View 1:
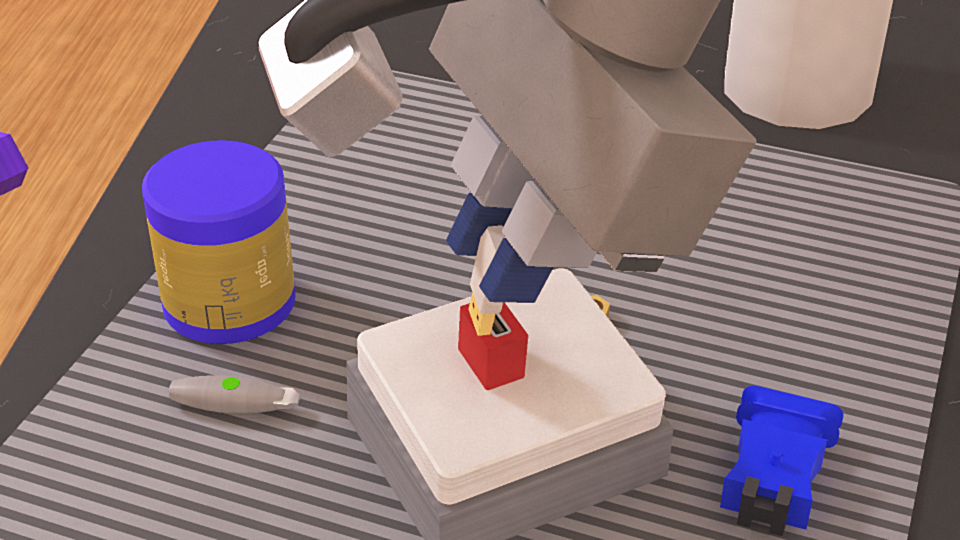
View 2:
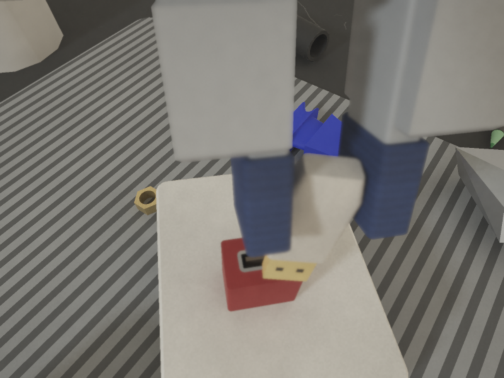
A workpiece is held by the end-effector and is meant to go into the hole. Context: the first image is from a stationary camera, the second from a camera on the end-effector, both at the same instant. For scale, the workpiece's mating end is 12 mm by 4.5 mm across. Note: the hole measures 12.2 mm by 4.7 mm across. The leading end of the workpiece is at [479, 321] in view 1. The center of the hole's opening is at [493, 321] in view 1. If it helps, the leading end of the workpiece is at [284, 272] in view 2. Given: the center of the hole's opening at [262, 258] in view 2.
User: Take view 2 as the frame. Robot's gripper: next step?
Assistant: Swing the workpiece's back end 5° left and 6° closer to the camera, pivoting on its tip. Roll it 11° counterclockwise, as seen from its back end. Move the workpiece 7 mm left and 6 mm farther from the camera. Then slide it straight in.

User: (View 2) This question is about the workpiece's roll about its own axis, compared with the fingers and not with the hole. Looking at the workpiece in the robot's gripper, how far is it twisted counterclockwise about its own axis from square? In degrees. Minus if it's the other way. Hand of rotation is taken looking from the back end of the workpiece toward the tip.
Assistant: -11

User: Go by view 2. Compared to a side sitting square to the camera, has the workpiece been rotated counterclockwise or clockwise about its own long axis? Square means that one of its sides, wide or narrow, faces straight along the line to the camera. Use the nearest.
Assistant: Counterclockwise
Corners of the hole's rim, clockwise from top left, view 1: [479, 312], [491, 308], [508, 331], [496, 335]
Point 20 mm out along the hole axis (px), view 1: [496, 279]
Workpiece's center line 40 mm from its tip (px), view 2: [332, 169]
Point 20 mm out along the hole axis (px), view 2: [268, 224]
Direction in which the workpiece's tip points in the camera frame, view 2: [-0.15, 0.65, 0.74]
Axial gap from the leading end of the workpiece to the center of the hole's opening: 7 mm
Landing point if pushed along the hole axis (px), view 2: [281, 281]
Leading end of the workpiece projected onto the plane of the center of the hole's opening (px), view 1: [478, 335]
